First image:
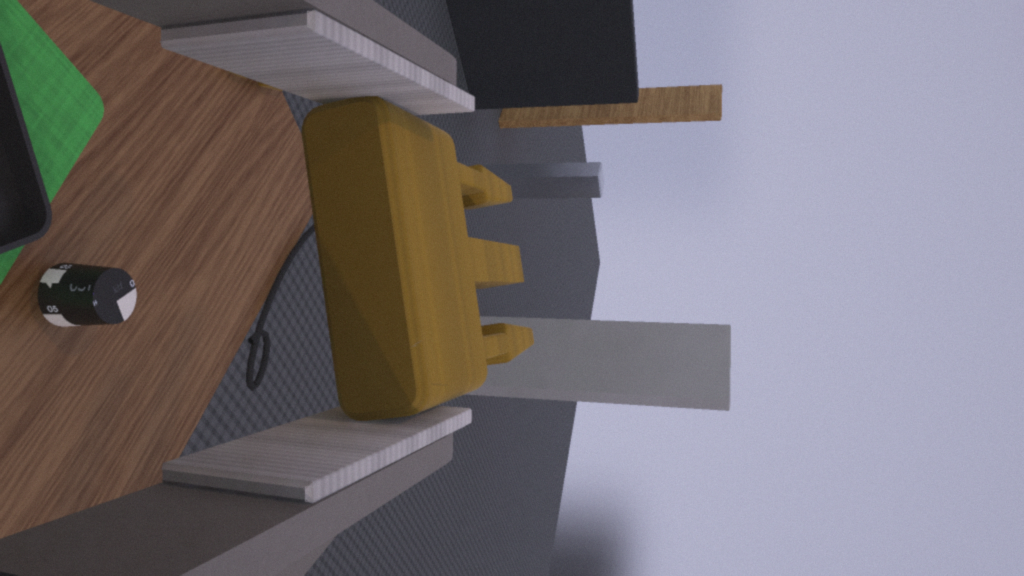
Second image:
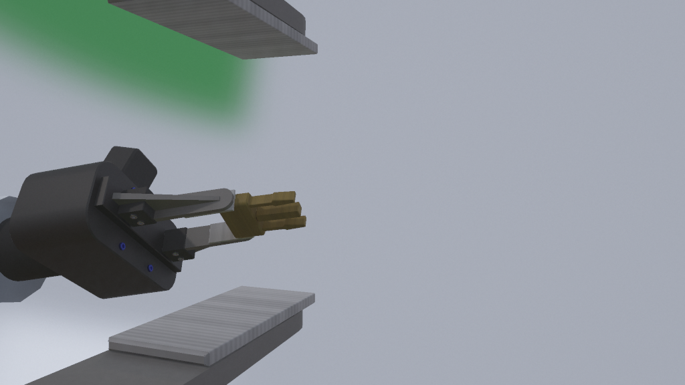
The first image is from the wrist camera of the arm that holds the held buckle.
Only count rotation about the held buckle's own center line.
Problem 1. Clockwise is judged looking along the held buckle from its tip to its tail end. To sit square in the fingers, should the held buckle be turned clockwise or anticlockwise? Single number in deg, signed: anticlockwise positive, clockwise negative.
10
